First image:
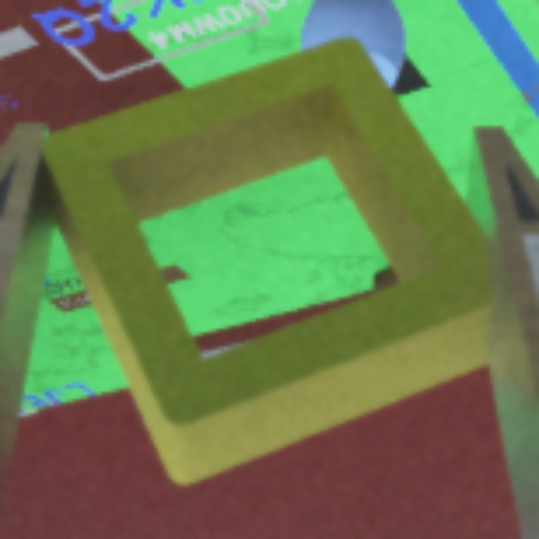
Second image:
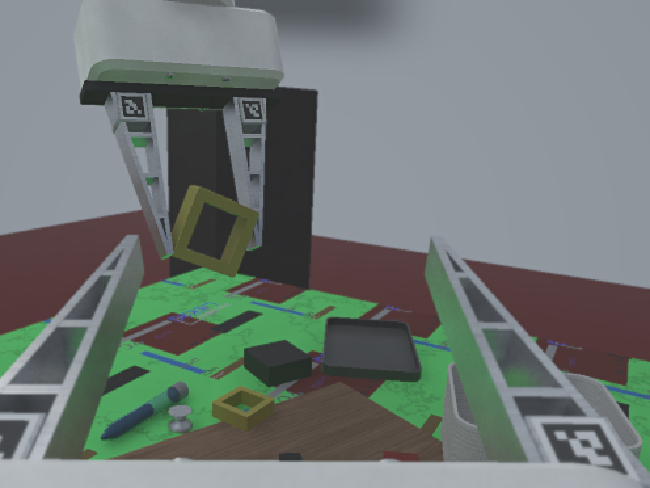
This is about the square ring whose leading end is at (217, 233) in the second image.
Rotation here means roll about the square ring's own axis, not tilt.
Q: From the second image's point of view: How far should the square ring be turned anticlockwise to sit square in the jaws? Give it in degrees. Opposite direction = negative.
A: 24
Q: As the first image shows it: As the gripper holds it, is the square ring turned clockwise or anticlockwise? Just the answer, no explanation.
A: anticlockwise
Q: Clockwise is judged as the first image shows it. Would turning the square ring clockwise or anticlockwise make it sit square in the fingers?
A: clockwise
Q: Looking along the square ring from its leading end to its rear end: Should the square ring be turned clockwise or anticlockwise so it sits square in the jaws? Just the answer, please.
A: anticlockwise
